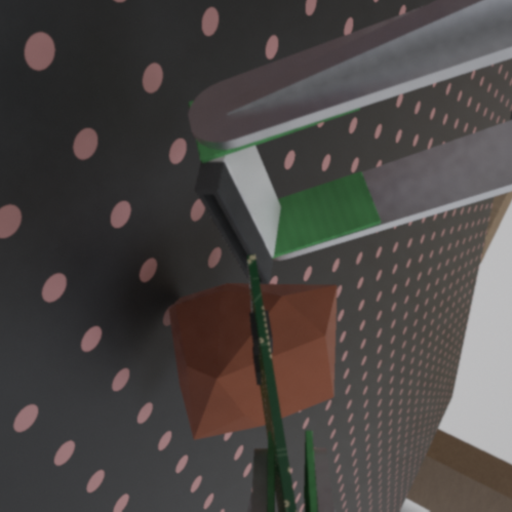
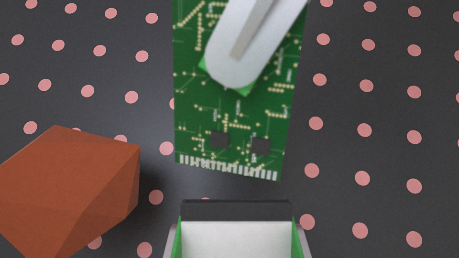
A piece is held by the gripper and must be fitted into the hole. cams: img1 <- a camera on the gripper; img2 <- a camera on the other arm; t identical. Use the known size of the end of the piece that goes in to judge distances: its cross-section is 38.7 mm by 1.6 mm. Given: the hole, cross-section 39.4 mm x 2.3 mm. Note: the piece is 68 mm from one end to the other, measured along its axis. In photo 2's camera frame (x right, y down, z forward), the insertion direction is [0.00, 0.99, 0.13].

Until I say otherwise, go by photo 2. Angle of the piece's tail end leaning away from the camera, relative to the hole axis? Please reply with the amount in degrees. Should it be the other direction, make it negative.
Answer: -17
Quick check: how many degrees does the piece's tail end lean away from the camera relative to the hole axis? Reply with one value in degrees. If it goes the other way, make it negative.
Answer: -17
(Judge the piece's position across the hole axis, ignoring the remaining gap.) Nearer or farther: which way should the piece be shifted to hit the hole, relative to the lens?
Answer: Farther
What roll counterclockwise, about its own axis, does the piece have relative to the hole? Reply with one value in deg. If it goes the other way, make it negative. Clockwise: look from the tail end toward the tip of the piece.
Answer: -13
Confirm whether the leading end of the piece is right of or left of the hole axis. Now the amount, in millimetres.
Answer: 4 mm left
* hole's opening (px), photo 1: (236, 243)
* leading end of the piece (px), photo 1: (254, 305)
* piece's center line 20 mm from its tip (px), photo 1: (267, 391)
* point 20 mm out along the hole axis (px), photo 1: (221, 326)
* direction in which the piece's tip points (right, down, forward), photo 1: [-0.16, -0.79, 0.59]
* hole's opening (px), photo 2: (236, 201)
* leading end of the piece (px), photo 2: (226, 171)
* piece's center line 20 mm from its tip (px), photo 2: (229, 120)
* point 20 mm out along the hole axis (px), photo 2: (236, 150)
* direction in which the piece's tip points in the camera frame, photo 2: [-0.06, 0.91, 0.42]
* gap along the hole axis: 13 mm
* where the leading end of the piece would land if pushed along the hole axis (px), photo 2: (226, 206)
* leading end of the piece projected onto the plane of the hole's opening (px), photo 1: (262, 251)
